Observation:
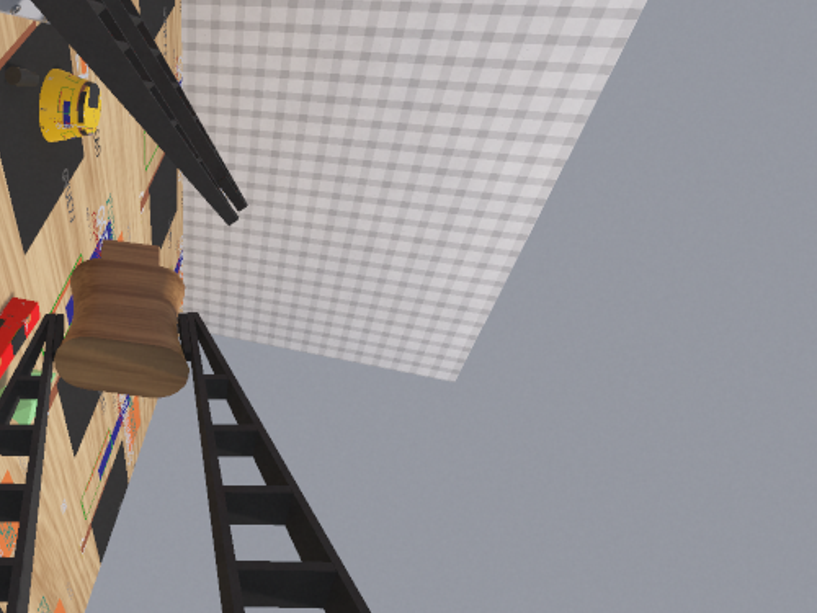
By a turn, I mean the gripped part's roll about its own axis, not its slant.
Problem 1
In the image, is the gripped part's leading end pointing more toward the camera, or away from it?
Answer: away
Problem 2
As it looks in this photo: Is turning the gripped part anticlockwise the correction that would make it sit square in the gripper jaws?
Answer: yes
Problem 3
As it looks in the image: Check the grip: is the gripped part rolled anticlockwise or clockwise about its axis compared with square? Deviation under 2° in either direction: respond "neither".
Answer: clockwise
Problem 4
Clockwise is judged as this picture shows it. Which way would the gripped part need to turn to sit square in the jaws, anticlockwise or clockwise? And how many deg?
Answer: 8° anticlockwise
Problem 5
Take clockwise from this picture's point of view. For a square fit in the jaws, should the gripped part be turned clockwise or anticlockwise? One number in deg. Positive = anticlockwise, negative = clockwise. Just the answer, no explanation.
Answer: 8
